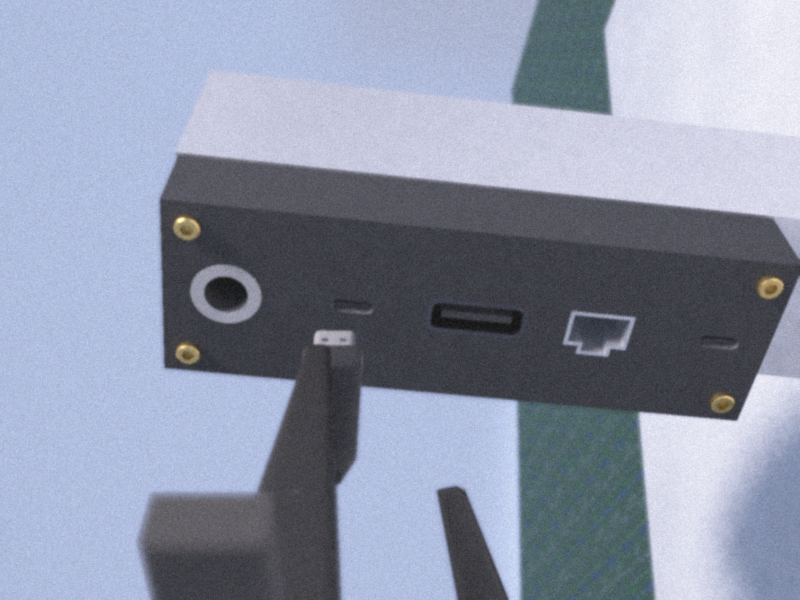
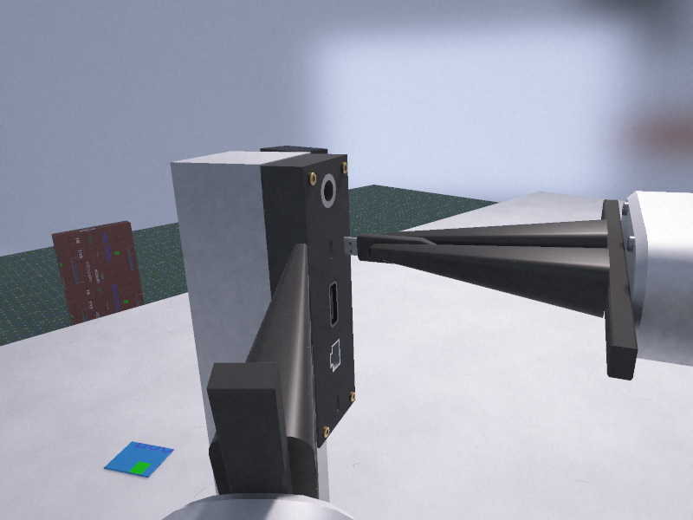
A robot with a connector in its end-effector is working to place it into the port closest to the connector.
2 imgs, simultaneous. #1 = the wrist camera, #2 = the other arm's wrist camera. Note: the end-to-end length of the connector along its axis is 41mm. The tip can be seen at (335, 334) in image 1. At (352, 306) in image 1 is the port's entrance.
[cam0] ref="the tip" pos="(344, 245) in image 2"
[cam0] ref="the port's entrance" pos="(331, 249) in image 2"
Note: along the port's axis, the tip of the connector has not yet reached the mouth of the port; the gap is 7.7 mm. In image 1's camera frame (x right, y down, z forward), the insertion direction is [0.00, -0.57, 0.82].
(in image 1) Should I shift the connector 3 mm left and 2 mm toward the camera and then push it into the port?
Not yet. That move goes the wrong way. Roll the connector 6.8 degrees clockwise, as seen from its back end. Shift the connector 3 mm right and 2 mm toward the camera. Then push it straight in.
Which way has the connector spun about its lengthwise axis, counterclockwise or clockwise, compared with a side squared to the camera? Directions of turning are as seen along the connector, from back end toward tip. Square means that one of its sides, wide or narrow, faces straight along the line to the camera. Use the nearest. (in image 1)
Counterclockwise
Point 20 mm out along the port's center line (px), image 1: (348, 366)
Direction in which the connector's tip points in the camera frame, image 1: [0.01, -0.57, 0.82]
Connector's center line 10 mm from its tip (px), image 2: (366, 247)
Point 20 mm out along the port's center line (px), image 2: (372, 253)
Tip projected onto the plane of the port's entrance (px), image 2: (329, 244)
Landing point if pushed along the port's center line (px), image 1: (337, 313)
